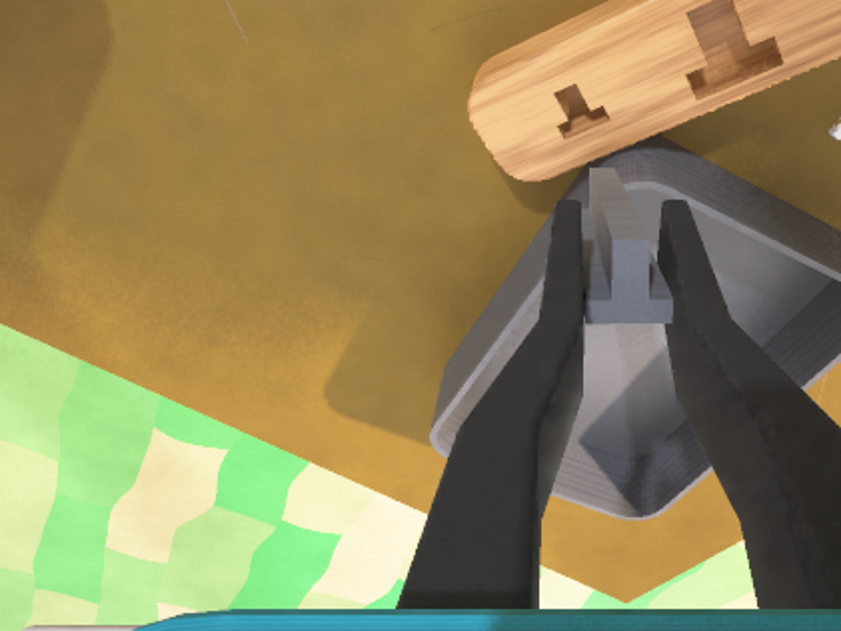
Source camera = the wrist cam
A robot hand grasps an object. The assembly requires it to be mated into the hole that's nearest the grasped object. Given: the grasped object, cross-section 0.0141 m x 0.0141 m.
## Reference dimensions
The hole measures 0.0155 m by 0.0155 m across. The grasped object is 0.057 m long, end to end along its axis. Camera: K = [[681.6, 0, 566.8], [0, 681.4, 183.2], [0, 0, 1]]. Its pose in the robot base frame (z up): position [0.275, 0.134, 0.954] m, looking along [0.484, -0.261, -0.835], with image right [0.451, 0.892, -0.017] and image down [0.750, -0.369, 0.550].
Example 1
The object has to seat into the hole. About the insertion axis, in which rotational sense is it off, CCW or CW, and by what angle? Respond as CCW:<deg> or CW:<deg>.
CW:27

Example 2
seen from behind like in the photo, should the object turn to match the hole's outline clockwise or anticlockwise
anticlockwise

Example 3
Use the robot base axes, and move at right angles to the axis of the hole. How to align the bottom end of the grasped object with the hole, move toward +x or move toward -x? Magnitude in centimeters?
0.26 cm -x

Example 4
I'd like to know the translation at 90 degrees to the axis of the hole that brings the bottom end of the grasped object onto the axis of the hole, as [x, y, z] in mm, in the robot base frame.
[-2.6, -5.8, 0.0]

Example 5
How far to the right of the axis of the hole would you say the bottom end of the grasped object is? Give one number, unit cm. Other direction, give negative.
0.64

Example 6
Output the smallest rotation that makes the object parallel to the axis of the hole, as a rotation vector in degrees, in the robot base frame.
[12, 17, 0]

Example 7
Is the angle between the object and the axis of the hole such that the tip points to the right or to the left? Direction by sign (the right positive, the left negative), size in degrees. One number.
-3

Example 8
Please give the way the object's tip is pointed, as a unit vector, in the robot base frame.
[0.29, -0.20, -0.93]

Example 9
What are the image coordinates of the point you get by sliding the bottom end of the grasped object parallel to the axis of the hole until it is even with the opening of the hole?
(597, 108)

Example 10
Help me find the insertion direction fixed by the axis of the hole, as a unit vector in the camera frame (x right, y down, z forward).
[0.02, -0.55, 0.84]

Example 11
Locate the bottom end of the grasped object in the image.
(601, 196)

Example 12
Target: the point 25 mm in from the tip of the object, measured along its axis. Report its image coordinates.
(611, 225)

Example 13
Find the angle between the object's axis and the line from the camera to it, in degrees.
14

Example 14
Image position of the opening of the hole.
(576, 109)

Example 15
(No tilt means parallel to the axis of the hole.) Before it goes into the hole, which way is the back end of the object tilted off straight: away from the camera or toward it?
The back end is tilted 21° toward the camera.

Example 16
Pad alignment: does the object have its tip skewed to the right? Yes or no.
no

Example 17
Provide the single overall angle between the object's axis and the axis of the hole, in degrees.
21
